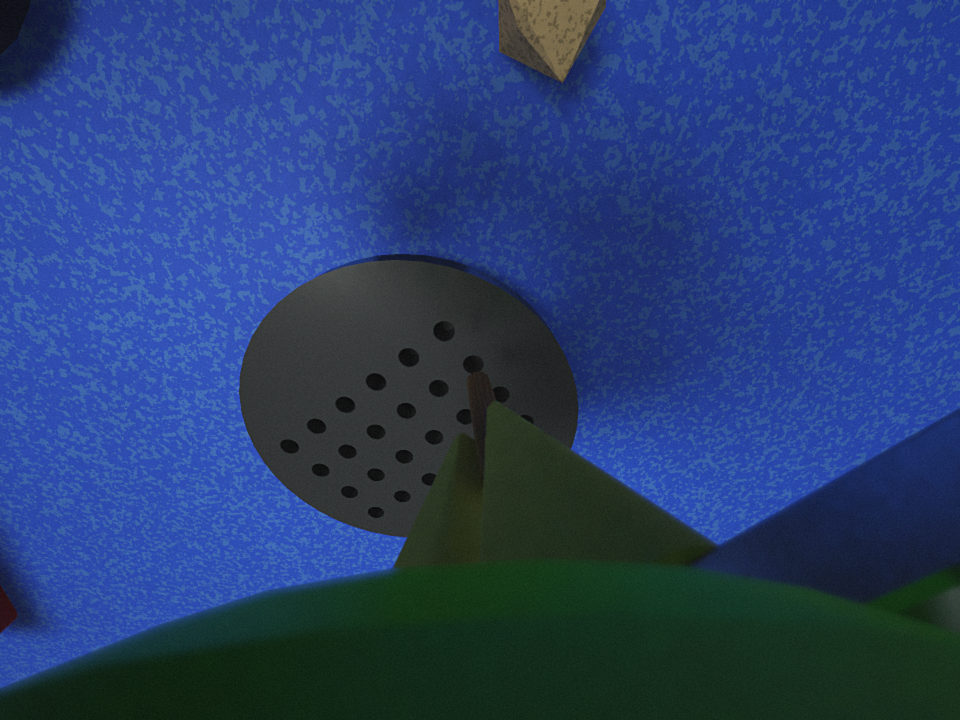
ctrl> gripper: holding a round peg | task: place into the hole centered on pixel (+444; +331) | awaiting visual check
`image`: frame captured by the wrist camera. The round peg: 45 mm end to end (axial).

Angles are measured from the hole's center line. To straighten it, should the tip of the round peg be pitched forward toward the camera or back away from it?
The tip should be pitched forward toward the camera.
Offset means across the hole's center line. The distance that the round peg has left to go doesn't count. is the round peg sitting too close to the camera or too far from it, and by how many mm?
too far from the camera, 5.8 mm
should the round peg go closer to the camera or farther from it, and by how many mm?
closer to the camera, 5.8 mm
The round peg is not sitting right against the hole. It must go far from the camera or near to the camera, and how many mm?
Near to the camera, by 5.8 mm.
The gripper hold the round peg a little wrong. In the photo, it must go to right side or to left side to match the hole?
Left side
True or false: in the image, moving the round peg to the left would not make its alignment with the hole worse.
True
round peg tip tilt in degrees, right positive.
-4
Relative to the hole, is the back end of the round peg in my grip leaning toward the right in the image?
Yes
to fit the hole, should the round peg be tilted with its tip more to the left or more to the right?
right
